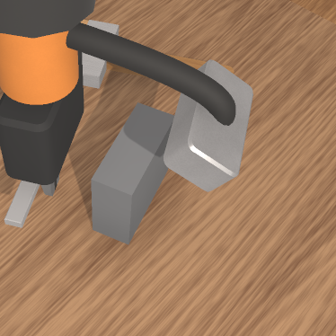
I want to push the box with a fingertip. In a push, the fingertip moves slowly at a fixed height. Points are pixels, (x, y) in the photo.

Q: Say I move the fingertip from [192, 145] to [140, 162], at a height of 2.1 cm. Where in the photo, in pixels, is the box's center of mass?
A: [133, 174]

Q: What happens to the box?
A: It slides, and turns counterclockwise by about 30° (seen from above).
